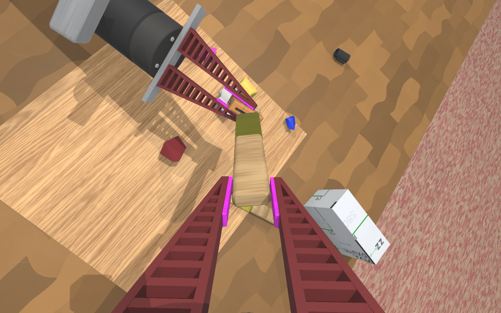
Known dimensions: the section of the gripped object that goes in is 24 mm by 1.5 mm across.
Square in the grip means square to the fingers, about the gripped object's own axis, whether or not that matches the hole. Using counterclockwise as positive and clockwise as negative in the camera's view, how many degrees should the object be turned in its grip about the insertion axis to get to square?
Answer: -7°
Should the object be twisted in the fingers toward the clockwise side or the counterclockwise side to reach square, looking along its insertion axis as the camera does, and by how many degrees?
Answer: the clockwise side, 7 degrees
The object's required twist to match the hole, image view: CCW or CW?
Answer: CW
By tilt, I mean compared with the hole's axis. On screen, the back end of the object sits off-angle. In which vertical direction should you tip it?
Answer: Up
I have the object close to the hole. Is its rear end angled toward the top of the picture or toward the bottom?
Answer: Bottom
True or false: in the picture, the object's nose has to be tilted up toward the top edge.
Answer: False
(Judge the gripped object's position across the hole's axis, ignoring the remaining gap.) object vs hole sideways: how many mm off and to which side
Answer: 2.2 mm, right
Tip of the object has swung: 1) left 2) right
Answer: 2
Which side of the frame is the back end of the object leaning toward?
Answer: Left
